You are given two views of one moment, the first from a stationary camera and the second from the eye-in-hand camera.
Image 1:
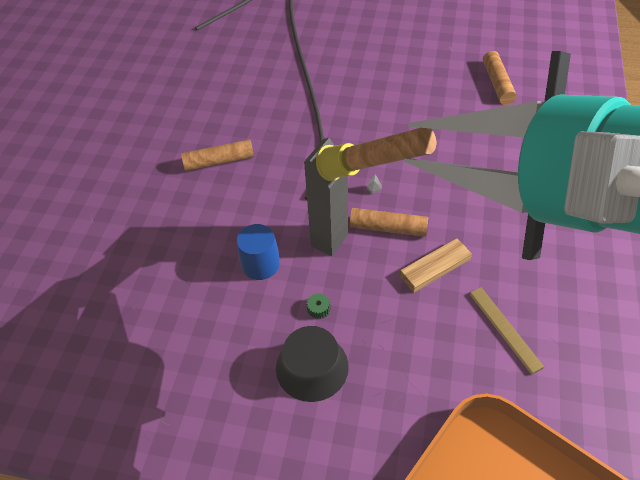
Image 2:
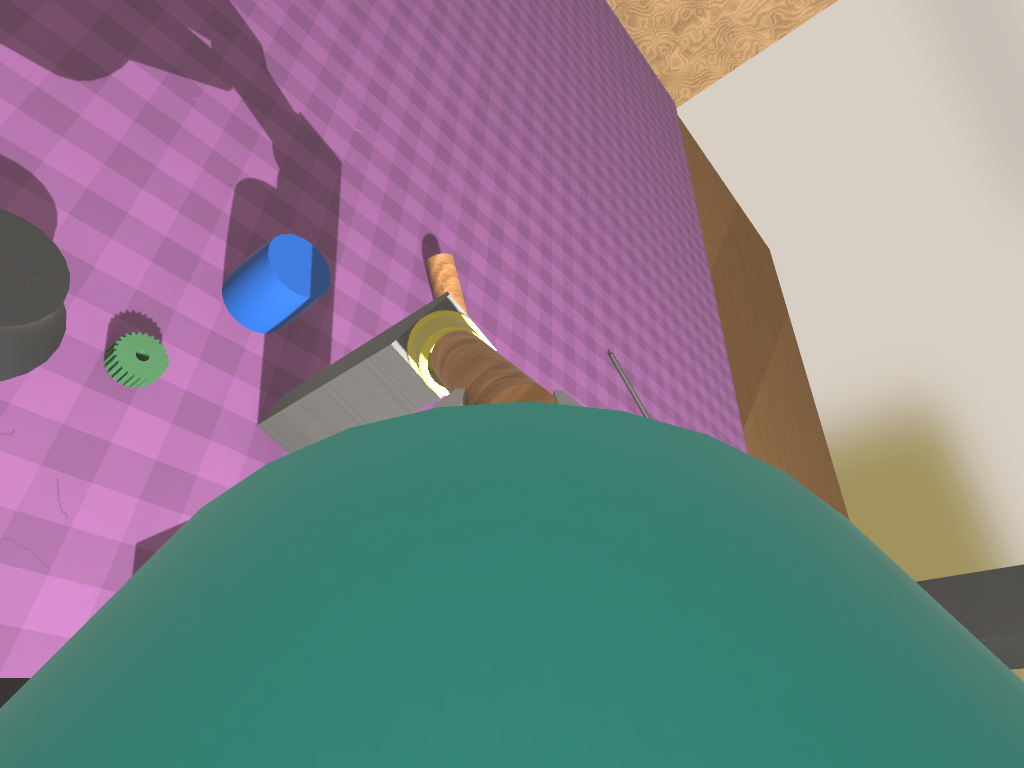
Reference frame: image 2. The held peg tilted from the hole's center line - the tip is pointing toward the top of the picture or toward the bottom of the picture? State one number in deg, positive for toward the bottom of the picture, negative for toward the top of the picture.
1
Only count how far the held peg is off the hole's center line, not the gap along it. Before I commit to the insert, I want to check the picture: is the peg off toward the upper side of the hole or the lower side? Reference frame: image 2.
It's off toward the upper side in the picture.
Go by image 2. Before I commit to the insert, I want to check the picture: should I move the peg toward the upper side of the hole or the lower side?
Move it toward the lower side in the picture.
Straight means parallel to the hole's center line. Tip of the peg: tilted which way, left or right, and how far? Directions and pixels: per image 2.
2° to the left
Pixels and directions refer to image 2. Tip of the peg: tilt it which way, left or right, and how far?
2° to the right
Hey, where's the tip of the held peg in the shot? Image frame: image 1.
[354, 157]
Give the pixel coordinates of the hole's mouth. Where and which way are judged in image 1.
[350, 159]
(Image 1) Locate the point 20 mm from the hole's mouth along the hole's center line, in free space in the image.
[368, 156]
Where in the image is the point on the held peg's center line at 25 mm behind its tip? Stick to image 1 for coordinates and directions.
[377, 152]
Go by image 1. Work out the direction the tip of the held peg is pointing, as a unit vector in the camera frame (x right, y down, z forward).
[-0.65, 0.07, 0.76]
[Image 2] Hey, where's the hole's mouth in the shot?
[455, 362]
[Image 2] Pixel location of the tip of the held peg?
[458, 358]
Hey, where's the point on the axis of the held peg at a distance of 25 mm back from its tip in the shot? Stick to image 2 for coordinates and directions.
[475, 374]
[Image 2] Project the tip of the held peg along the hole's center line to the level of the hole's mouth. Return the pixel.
[454, 352]
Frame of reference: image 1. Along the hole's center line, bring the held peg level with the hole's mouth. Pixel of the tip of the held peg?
[347, 159]
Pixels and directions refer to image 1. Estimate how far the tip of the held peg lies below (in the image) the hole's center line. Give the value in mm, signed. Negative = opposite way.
-0.5
